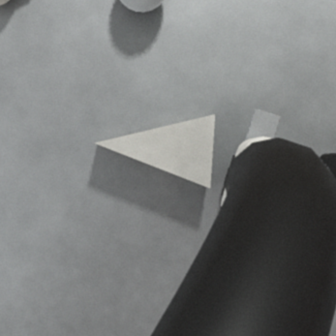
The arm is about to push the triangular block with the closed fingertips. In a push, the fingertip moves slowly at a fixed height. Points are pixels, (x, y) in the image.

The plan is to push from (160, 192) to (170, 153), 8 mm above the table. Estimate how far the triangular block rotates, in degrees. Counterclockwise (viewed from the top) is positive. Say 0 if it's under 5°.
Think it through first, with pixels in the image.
In the image, it goes mostly up.
The center of mass is at (172, 148).
The push's line passes through the center of mass.
Pushing up, through the center of mass, slides it with almost no turn.
Answer: 0
